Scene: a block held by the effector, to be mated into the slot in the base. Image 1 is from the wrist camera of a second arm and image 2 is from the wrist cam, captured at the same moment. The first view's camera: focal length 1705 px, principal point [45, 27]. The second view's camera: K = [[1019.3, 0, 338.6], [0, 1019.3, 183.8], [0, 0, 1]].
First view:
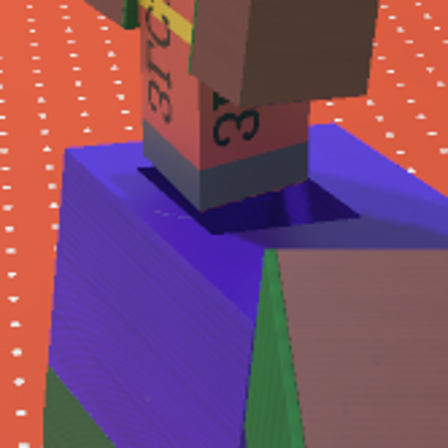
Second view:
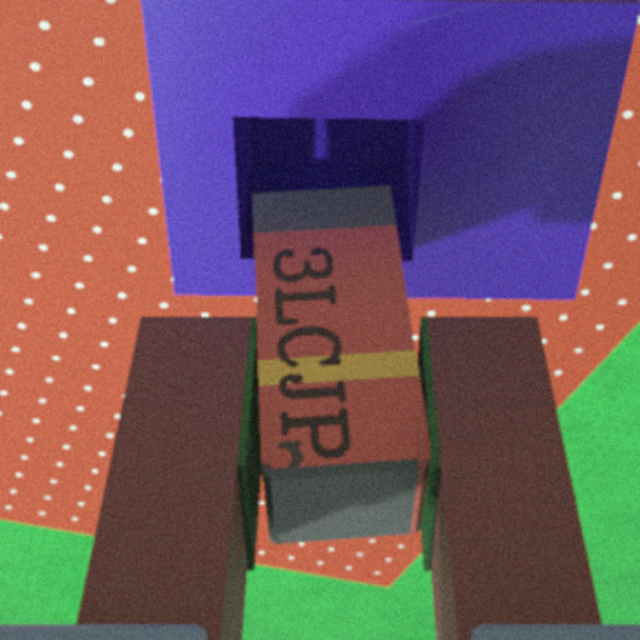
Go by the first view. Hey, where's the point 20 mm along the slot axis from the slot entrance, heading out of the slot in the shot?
[260, 70]
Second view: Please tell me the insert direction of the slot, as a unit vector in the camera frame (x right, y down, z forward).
[0.00, -0.62, 0.78]
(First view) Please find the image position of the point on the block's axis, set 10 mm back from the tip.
[224, 115]
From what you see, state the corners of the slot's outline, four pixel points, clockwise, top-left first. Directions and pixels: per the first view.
[135, 168], [276, 154], [363, 217], [212, 235]
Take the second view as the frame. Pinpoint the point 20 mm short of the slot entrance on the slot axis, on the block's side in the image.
[326, 291]
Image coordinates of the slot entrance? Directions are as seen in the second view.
[327, 193]
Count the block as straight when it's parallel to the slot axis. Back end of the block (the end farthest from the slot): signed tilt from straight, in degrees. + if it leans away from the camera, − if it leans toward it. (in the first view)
-9°
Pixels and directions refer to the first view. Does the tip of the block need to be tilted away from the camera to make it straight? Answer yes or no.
no
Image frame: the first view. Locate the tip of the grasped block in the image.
[224, 172]
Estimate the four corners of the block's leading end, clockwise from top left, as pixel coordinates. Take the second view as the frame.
[259, 193], [382, 186], [378, 262], [265, 268]
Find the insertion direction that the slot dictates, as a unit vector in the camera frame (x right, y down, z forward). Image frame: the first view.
[-0.07, 0.95, 0.30]
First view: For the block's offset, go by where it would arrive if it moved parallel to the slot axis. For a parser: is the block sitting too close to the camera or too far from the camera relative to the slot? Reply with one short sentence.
It is too close to the camera.
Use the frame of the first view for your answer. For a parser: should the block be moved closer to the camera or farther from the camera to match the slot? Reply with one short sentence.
It should be moved farther from the camera.
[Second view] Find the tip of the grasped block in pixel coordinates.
[321, 229]
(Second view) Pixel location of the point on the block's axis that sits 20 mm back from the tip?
[332, 348]
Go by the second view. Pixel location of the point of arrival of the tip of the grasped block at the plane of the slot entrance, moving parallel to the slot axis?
[321, 213]
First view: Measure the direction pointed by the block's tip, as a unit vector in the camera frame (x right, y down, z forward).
[0.05, 0.90, 0.43]
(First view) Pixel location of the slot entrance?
[246, 192]
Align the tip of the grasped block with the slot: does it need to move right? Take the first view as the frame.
Yes
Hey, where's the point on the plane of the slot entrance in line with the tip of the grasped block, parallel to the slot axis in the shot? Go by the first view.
[222, 192]
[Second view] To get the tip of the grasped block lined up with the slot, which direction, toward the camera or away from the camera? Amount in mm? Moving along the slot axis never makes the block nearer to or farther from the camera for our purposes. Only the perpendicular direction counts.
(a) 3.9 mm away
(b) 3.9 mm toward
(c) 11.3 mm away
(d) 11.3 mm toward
b
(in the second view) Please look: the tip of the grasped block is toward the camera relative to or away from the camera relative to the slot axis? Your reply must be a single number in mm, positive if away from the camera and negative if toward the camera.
3.9
